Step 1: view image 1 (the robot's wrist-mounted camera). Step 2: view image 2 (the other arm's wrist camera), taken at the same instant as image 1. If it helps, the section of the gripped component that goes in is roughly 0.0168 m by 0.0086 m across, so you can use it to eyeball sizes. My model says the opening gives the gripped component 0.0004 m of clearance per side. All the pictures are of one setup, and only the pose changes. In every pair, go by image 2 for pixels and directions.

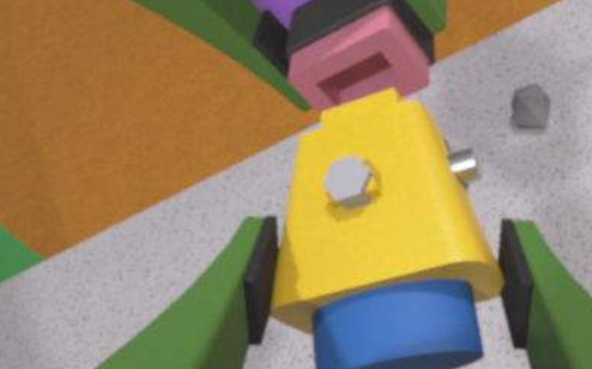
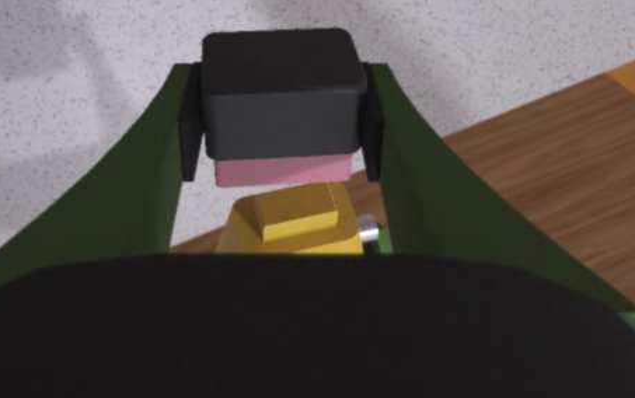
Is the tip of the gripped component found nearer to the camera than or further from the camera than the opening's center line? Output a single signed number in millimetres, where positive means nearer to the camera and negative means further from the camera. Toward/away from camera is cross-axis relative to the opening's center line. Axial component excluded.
+1.5

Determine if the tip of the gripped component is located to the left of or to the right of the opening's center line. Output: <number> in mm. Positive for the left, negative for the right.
-3.7

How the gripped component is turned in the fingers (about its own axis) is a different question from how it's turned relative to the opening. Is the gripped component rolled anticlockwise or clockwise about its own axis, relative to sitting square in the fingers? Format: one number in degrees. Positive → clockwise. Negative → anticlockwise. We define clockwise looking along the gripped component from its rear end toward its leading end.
-22

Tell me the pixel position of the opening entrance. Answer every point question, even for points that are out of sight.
(279, 153)

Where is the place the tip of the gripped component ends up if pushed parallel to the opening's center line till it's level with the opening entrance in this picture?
(297, 158)

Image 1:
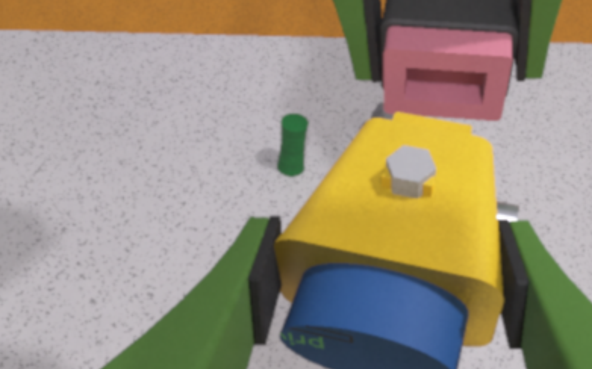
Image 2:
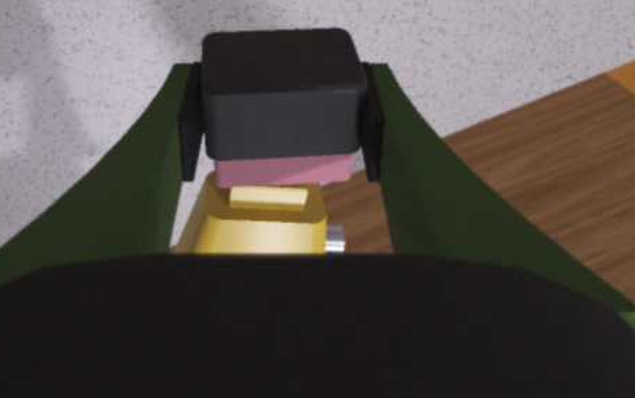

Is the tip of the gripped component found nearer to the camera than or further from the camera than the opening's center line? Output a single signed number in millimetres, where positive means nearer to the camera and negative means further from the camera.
-4.3

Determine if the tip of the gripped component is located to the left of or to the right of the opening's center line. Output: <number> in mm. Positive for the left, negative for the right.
+2.3

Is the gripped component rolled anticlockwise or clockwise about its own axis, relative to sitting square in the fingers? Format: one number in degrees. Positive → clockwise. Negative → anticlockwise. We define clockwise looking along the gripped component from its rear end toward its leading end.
0

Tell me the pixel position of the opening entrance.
(279, 153)

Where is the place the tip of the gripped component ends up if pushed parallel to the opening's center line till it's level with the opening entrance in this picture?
(269, 140)
